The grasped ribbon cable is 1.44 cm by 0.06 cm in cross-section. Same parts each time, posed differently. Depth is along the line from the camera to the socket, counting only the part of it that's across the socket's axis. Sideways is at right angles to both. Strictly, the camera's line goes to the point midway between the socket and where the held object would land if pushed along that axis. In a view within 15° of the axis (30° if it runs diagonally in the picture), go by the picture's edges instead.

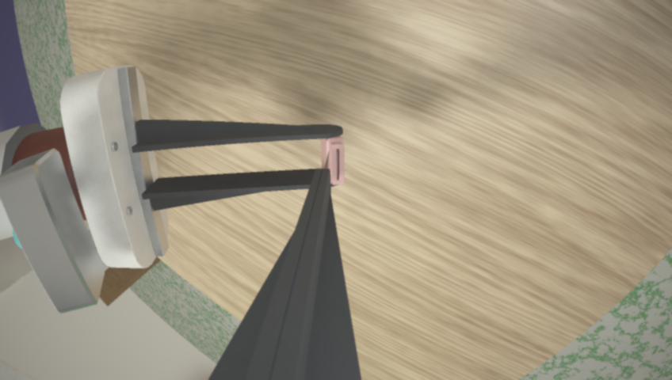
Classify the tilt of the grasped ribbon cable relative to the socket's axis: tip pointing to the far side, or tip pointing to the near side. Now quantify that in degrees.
7° to the far side

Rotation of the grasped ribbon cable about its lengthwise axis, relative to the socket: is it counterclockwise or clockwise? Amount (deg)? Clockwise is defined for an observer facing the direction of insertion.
1° clockwise

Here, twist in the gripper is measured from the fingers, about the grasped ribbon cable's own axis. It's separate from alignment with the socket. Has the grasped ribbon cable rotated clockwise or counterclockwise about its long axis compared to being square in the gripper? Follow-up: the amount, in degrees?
0°
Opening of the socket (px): [338, 164]

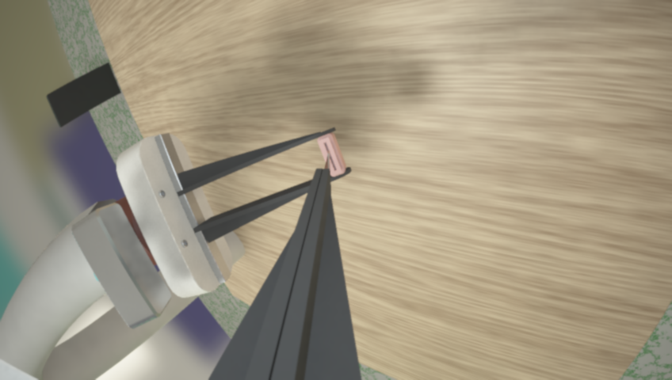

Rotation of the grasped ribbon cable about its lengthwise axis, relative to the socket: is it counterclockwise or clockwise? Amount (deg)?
21° clockwise

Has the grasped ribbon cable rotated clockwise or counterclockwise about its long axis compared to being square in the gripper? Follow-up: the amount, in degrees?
0°
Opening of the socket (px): [330, 156]

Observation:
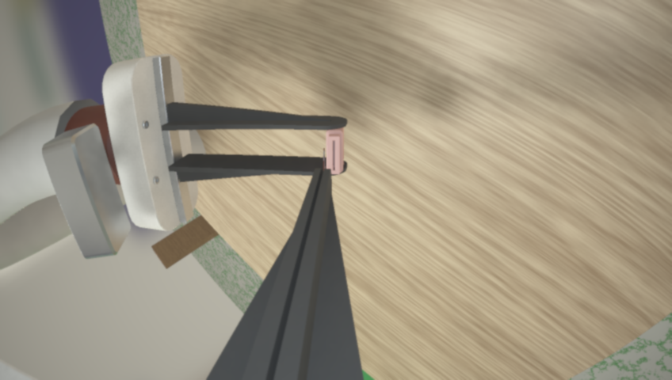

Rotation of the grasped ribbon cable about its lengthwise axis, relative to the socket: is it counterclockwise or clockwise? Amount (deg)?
0°

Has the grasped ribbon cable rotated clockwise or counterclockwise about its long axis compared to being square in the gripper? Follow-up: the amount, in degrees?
0°
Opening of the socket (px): [334, 155]

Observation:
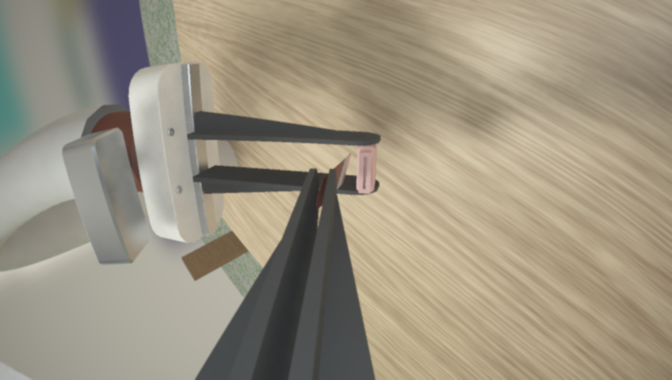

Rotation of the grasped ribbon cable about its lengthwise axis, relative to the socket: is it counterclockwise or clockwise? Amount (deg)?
15° clockwise

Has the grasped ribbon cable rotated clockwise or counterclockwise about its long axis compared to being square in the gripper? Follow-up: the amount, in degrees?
15° clockwise
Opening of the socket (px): [364, 173]

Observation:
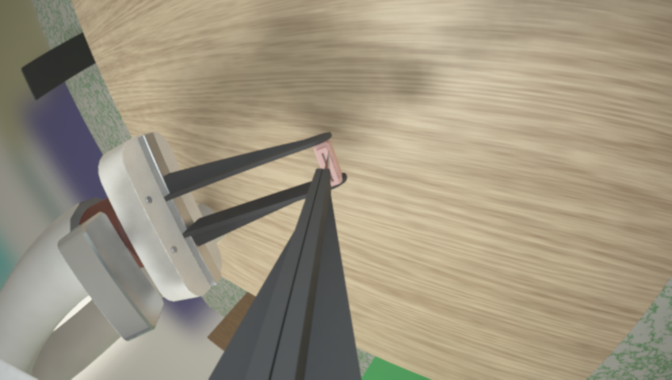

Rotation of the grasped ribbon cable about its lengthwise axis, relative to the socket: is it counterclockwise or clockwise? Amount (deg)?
20° clockwise

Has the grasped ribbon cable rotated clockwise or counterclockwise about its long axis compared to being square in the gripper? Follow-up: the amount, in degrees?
0°
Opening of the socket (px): [327, 167]
